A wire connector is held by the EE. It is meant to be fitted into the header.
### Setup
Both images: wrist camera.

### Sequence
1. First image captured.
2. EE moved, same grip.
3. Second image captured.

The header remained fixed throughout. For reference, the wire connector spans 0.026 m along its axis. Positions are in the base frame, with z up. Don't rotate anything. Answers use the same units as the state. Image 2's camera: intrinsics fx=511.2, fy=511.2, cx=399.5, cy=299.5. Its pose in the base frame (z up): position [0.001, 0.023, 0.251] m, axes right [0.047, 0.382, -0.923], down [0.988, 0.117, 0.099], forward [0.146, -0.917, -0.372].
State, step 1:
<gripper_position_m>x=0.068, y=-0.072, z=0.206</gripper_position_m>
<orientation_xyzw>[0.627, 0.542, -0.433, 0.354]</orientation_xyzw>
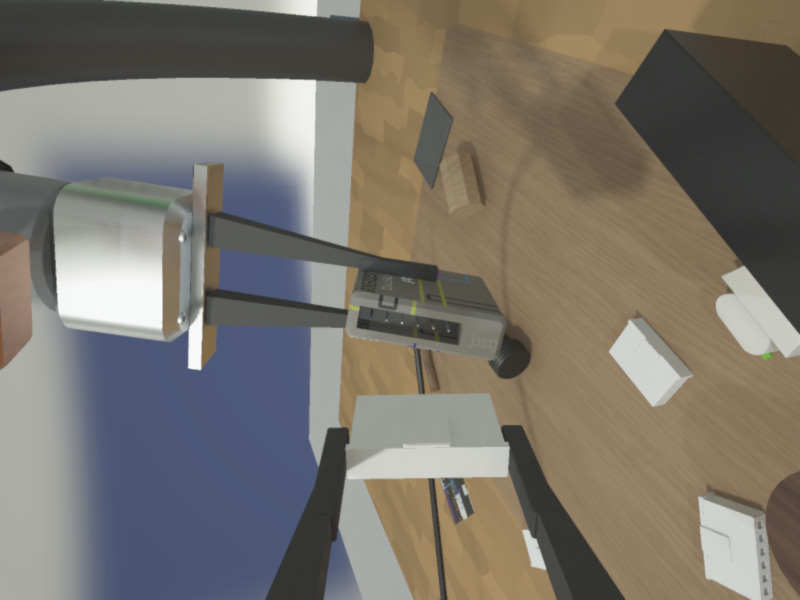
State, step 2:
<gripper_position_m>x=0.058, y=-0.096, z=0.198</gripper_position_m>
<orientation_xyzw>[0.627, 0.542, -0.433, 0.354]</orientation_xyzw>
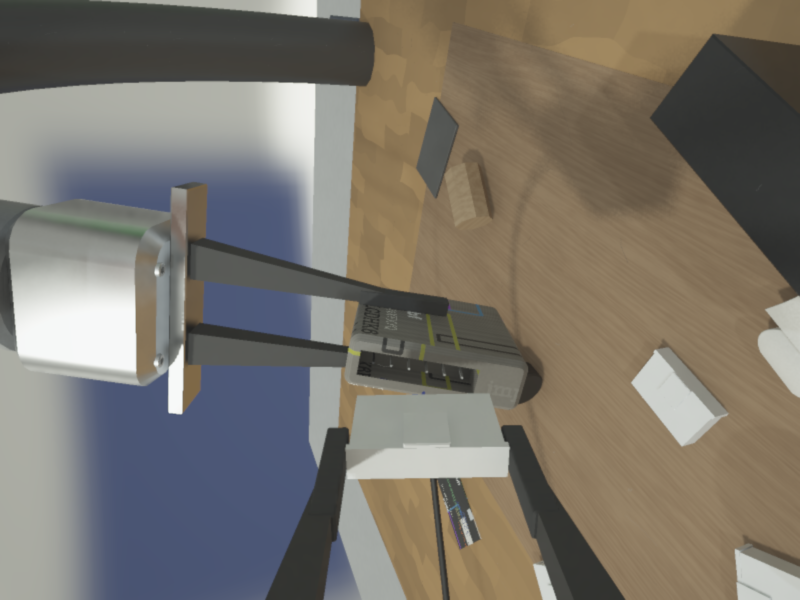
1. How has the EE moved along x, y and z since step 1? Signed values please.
x=-0.010, y=-0.024, z=-0.008
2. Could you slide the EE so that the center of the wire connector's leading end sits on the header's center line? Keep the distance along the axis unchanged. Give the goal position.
x=0.055, y=-0.096, z=0.199
